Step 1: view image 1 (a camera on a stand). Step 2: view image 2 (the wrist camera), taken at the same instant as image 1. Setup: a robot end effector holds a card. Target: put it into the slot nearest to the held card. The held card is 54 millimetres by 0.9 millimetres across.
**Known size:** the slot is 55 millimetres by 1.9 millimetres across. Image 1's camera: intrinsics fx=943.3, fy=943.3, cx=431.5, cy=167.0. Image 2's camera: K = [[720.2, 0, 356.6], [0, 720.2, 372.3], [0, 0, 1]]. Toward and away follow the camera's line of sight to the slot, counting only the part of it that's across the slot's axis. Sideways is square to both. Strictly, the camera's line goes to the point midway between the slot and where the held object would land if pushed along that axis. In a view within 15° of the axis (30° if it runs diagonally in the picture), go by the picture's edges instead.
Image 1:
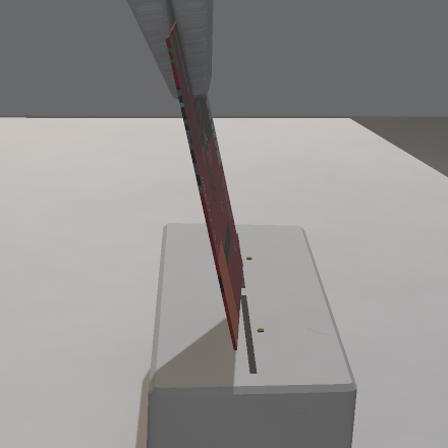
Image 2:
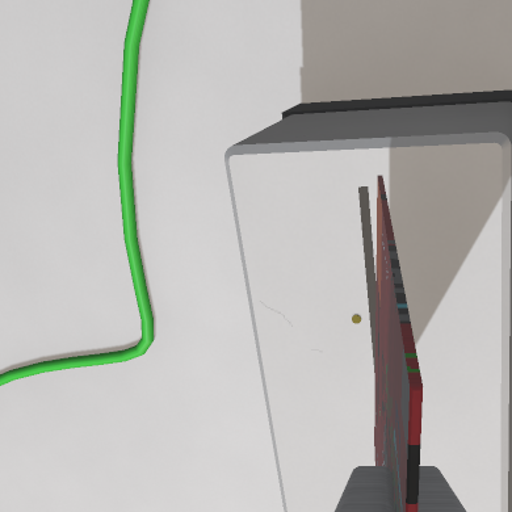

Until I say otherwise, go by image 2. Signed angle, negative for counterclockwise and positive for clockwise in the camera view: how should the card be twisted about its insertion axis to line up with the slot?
-5°

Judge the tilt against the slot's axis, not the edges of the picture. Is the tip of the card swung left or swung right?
It's swung left.

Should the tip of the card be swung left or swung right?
It should be swung right.

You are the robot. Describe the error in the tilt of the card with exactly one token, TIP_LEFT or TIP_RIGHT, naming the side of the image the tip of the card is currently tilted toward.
TIP_LEFT

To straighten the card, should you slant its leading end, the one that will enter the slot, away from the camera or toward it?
toward

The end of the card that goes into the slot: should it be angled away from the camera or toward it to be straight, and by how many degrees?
Toward the camera, 9°

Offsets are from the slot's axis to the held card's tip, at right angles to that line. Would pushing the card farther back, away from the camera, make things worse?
No

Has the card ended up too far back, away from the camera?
No

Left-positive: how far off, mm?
-0.7 mm
